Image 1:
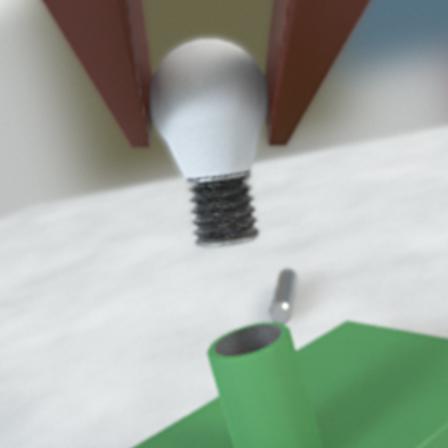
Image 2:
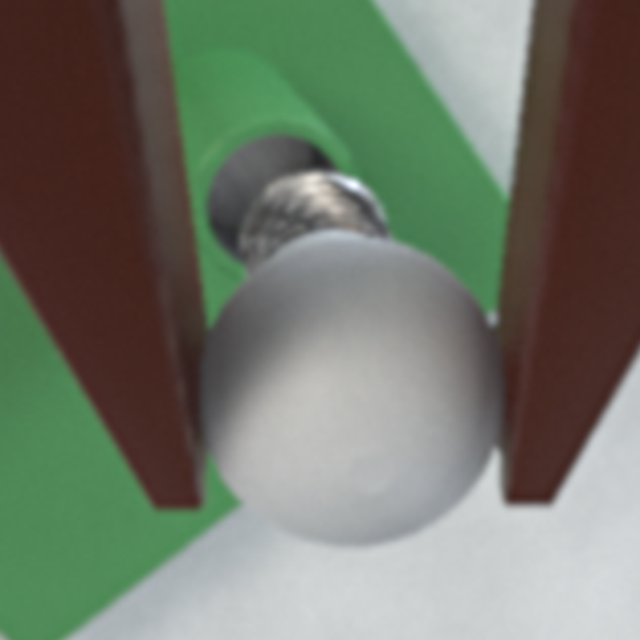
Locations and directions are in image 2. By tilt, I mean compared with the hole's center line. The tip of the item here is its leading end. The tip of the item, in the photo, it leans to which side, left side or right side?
right
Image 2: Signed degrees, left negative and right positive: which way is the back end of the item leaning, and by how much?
-8°
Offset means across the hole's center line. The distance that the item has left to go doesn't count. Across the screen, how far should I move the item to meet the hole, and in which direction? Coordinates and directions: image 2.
1 mm to the right
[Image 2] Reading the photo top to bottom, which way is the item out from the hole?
Toward the top
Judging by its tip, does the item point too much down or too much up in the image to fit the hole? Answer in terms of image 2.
up
